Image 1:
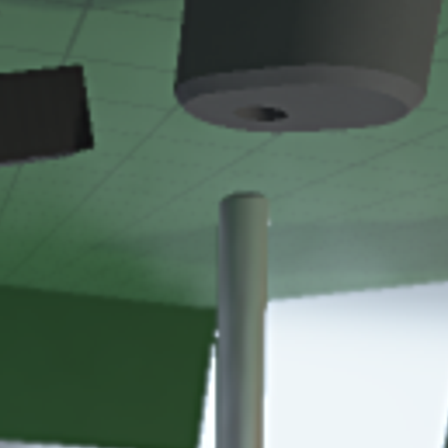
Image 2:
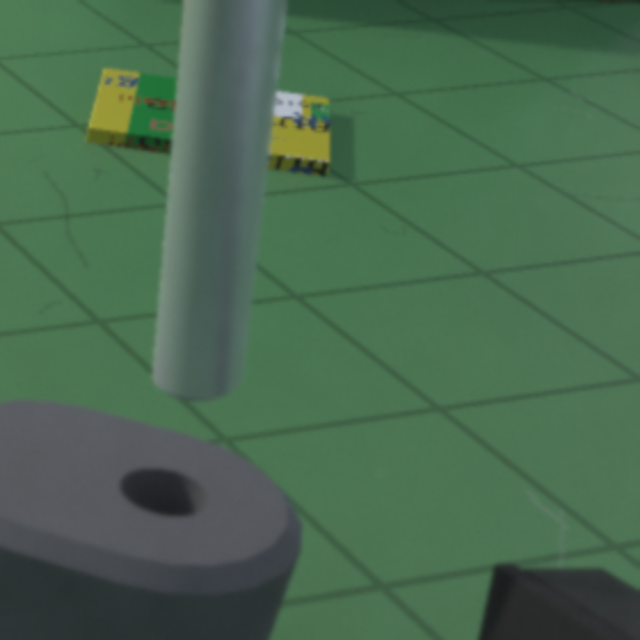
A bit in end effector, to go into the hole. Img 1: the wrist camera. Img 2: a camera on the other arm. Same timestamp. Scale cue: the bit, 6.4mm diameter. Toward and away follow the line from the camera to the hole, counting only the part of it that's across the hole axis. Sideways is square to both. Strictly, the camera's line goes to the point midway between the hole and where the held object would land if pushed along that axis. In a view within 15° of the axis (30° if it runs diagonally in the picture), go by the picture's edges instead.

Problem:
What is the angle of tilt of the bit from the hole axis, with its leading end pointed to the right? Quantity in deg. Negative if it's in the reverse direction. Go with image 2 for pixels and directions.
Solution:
9
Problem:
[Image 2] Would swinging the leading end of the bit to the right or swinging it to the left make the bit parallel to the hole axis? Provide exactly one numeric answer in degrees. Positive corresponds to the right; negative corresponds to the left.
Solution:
-9
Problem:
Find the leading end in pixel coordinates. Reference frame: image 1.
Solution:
(243, 197)
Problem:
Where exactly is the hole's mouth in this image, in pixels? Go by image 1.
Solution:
(260, 113)
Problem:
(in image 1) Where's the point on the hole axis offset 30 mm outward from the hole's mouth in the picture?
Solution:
(227, 351)
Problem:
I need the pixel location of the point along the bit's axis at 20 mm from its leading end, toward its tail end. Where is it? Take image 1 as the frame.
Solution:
(240, 353)
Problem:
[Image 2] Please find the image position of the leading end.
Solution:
(196, 385)
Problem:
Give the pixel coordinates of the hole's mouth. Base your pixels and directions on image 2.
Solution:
(164, 492)
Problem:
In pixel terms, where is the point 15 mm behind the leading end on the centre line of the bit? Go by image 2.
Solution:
(215, 198)
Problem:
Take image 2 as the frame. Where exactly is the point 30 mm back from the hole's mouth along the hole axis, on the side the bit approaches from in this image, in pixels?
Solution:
(267, 134)
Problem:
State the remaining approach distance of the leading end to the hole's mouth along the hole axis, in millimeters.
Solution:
10.4 mm
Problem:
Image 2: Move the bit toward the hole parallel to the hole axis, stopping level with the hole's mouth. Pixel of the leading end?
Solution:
(163, 498)
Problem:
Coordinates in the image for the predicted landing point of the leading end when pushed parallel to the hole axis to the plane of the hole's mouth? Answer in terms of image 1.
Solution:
(255, 112)
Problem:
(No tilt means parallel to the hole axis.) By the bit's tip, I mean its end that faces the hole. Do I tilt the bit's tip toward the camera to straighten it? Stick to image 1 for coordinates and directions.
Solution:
Yes.
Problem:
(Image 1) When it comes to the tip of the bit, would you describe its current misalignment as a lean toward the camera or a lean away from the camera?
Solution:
Away
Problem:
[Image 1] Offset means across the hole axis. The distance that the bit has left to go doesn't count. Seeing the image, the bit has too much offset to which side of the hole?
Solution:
The left
